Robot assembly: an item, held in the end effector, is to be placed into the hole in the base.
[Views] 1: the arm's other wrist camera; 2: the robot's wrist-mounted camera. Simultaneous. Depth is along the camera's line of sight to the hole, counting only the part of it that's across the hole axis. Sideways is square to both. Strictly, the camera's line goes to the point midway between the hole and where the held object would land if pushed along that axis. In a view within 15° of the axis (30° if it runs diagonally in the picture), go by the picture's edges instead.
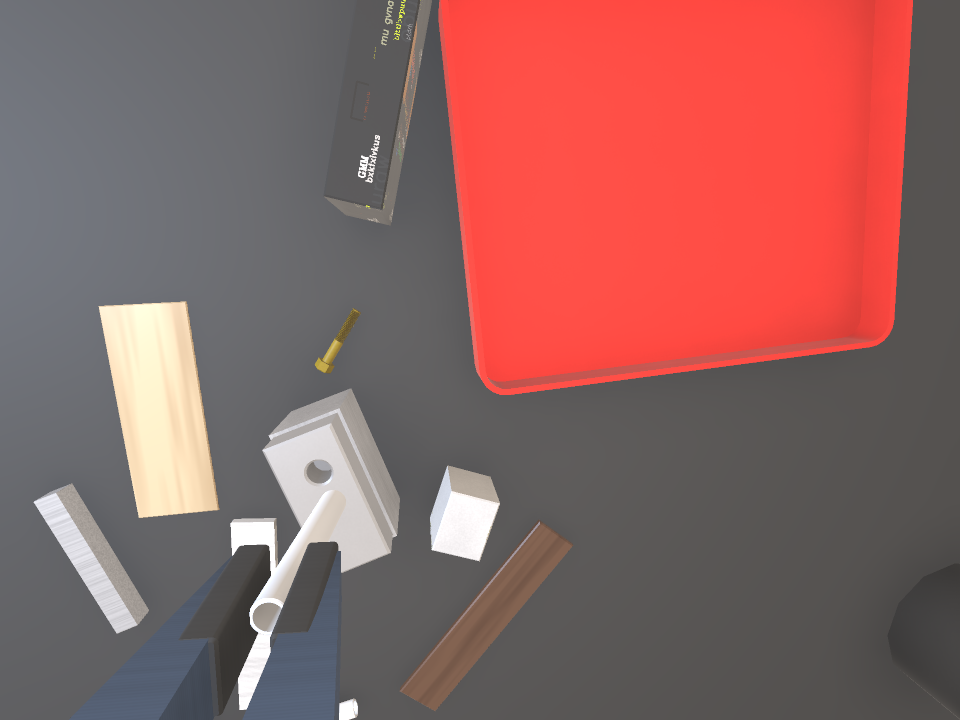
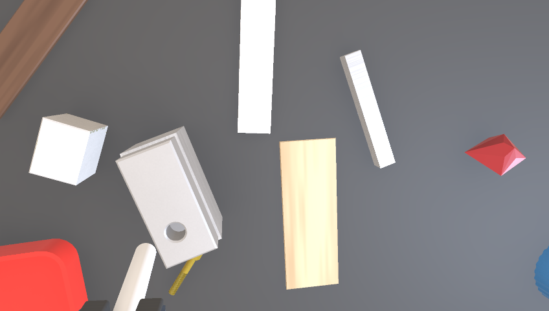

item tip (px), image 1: [333, 502]
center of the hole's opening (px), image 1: [318, 472]
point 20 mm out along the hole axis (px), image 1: [305, 500]
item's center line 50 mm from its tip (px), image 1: [274, 606]
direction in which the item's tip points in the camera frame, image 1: [-0.07, -0.11, 0.99]
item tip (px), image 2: [145, 252]
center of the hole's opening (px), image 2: [175, 232]
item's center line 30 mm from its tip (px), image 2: [130, 300]
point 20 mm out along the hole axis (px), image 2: [168, 252]
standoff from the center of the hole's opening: 20.9 mm
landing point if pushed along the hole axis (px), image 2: [155, 231]
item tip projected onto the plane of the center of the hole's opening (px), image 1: [343, 473]
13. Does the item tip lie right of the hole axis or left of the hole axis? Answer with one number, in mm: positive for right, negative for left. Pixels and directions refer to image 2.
-7.8
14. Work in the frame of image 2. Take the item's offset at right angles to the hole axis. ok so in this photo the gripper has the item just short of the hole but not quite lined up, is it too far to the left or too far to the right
too far to the left
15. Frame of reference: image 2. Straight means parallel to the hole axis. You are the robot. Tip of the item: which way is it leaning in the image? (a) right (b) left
b
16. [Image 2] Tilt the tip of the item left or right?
Right
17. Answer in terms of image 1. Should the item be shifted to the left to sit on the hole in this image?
Yes
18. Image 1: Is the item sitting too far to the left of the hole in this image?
No
